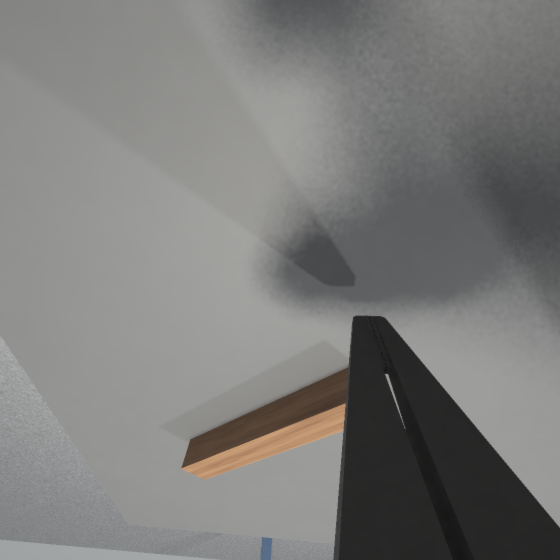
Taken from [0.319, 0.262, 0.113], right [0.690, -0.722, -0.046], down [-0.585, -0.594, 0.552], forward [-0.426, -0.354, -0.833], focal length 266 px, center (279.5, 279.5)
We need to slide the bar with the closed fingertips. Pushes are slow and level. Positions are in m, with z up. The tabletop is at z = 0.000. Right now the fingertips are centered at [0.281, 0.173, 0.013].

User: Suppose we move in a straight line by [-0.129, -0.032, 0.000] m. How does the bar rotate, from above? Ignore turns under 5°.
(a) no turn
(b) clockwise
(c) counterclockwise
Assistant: a

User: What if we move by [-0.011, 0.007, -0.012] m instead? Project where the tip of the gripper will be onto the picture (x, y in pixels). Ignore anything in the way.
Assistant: [336, 307]
